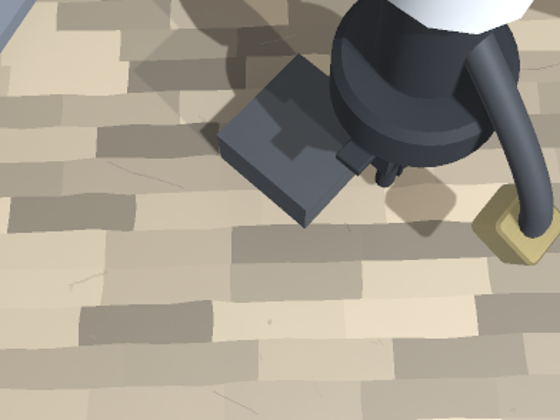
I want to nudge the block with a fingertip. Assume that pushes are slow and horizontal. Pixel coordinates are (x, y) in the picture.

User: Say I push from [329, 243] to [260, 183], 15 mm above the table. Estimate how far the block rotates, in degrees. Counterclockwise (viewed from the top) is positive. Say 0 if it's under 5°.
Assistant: -33
